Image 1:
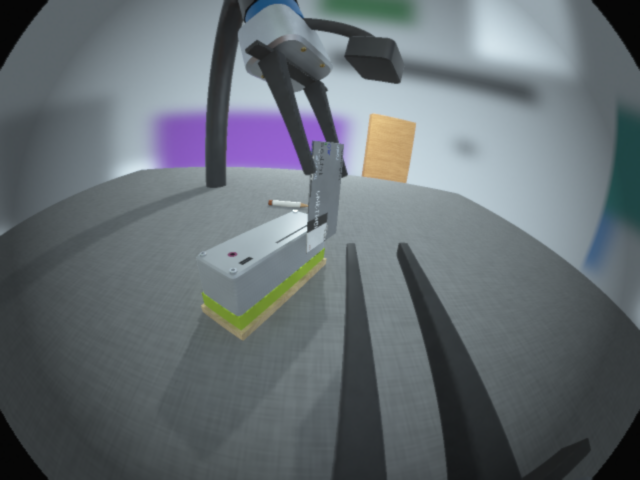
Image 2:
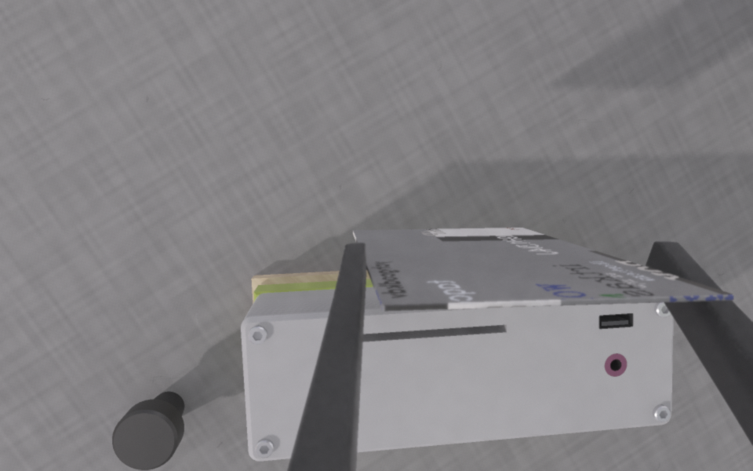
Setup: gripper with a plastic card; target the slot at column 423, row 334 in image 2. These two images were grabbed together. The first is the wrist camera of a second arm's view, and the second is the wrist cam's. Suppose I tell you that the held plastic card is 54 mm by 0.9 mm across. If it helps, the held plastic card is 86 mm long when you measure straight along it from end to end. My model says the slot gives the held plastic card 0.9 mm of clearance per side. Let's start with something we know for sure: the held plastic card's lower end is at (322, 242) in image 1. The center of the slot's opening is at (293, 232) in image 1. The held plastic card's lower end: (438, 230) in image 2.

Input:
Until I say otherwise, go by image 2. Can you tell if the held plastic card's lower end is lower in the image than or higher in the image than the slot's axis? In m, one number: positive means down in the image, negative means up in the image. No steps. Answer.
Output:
-0.0340
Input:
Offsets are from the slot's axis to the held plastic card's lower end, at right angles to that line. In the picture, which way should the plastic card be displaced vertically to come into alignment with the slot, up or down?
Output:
Down
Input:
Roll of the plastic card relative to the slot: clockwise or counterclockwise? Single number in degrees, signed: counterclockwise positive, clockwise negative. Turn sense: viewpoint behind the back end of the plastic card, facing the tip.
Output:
-2
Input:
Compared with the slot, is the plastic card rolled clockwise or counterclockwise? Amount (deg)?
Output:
clockwise, 2°
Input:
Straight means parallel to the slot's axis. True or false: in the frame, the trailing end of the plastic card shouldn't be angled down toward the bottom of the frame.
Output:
True
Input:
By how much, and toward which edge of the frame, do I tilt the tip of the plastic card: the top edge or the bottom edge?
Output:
3° toward the bottom edge
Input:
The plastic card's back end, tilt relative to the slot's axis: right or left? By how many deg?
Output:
left, 1°
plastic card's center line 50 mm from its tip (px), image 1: (326, 186)
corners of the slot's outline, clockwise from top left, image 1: (275, 242), (307, 224), (309, 224), (277, 243)
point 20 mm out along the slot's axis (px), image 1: (294, 213)
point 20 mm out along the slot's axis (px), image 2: (437, 353)
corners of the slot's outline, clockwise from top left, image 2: (337, 335), (506, 324), (506, 332), (338, 343)
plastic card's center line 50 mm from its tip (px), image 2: (488, 258)
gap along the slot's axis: 0.0026 m
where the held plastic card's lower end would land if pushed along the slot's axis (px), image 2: (436, 229)
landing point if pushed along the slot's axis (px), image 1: (322, 244)
